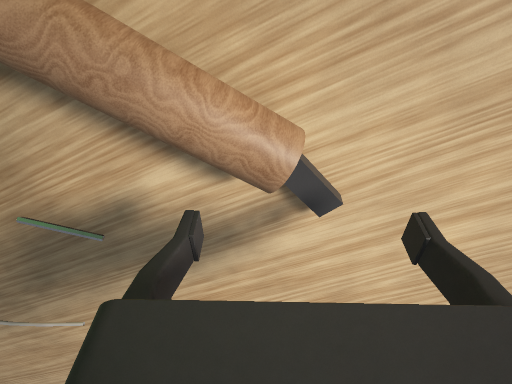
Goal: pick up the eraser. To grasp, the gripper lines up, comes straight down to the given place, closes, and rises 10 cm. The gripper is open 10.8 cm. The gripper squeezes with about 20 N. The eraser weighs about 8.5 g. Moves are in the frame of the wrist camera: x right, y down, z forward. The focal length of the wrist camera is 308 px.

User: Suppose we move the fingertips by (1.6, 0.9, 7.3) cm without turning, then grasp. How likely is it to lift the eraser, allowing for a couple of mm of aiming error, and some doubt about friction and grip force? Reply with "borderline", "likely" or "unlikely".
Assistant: unlikely

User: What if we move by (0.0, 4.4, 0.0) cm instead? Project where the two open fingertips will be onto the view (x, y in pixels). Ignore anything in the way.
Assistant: (202, 305) and (406, 309)

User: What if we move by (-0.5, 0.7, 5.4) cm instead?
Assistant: (208, 224) and (361, 226)

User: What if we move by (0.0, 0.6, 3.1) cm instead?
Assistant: (210, 228) and (382, 230)

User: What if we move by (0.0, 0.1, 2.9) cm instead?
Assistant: (210, 221) and (383, 222)

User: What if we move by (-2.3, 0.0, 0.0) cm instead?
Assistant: (160, 223) and (363, 225)

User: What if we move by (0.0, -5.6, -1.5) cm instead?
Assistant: (196, 112) and (420, 113)

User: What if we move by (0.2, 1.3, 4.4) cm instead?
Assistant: (217, 235) and (377, 237)

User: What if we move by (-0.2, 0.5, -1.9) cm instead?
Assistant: (190, 237) and (421, 240)
